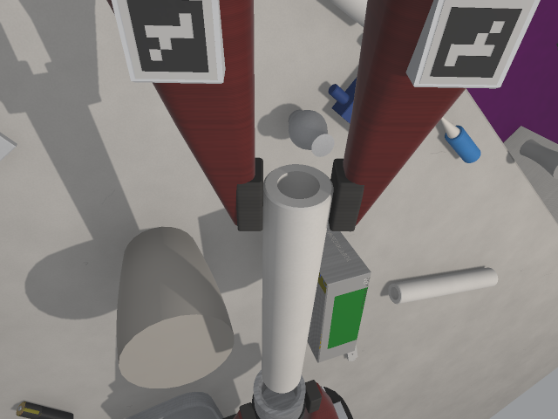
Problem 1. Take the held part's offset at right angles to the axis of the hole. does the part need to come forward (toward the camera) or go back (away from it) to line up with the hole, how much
back, 2.6 mm
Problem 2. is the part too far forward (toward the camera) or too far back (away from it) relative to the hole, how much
too far forward, 2.6 mm
